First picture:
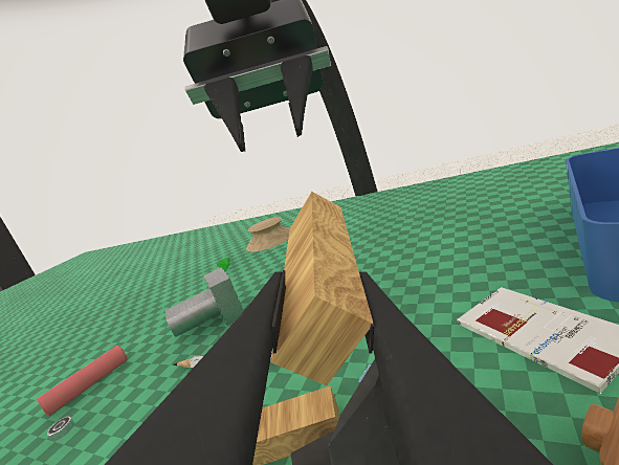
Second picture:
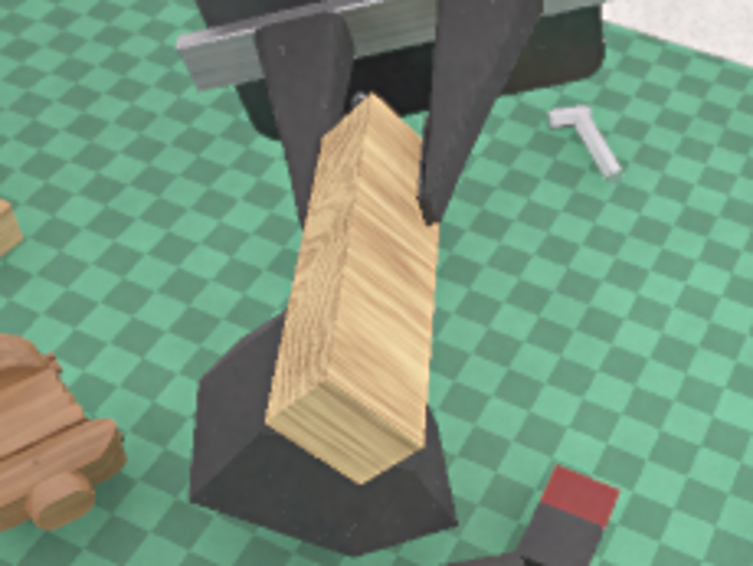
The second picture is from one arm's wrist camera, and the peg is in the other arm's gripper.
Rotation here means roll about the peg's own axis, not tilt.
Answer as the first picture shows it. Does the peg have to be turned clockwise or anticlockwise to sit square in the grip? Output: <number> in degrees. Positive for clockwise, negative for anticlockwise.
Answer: -29.4

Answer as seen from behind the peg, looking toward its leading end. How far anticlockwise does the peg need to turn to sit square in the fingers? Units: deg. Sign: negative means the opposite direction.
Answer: +29.4

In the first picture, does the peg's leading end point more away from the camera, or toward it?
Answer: away

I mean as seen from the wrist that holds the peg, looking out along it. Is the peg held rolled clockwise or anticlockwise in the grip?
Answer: clockwise
